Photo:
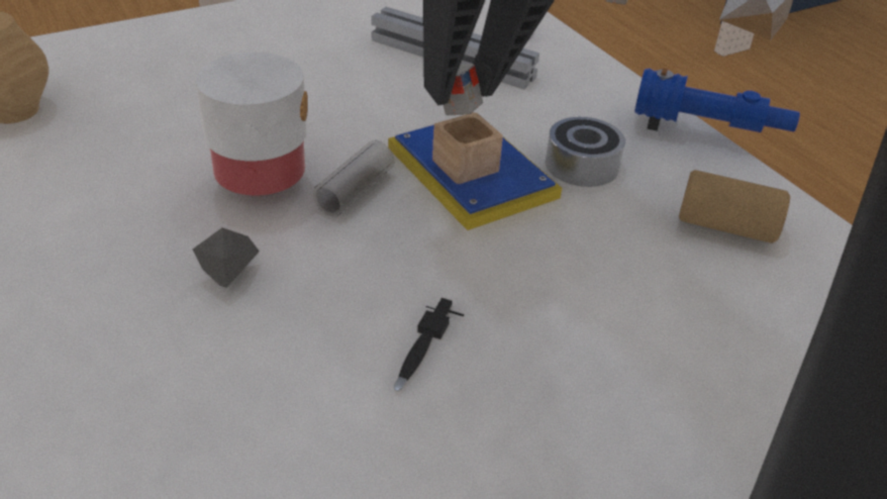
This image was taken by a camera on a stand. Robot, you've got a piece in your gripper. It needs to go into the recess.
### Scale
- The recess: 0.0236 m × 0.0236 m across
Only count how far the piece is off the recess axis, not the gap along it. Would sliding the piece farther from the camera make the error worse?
Yes
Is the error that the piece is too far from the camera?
Yes
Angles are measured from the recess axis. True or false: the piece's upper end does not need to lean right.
false
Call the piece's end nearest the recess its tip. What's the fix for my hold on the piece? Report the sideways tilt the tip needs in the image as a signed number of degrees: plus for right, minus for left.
-18°
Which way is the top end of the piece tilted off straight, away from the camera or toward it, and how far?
Away from the camera, 12 degrees
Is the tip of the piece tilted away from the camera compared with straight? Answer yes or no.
no
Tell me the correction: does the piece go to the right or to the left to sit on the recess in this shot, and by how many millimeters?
To the right, 3.0 millimeters
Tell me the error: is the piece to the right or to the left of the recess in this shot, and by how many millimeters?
To the left, 3.0 millimeters
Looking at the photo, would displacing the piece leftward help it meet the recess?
No
